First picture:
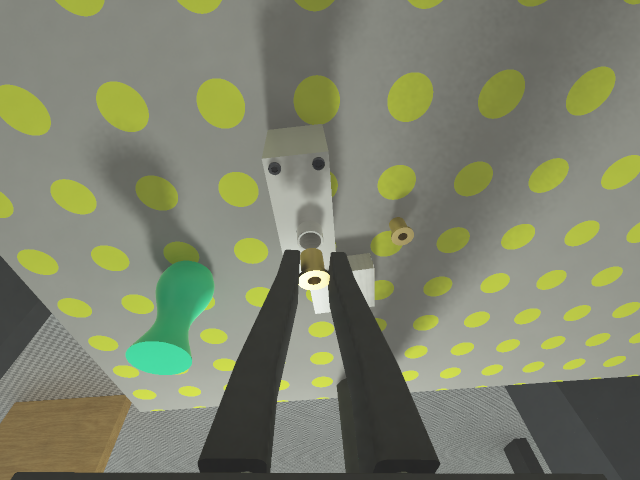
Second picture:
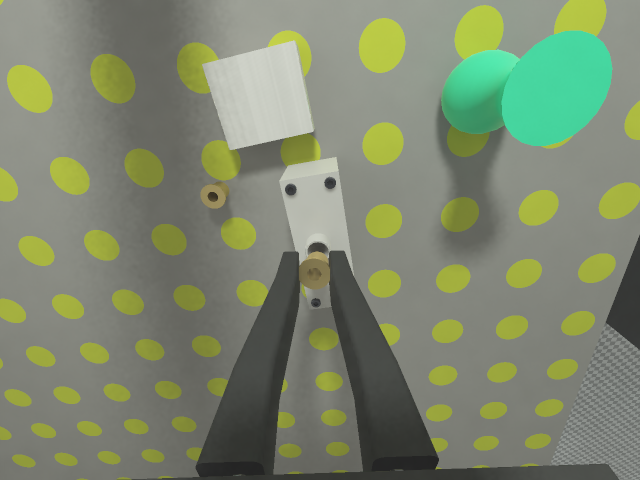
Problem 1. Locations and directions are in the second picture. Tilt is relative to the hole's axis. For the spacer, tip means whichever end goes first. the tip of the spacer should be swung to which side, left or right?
left

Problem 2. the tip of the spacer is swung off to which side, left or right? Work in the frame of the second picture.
right

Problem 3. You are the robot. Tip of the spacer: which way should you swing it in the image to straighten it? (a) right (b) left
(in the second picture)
b

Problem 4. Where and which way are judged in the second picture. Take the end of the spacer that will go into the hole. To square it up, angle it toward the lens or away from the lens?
Toward the lens
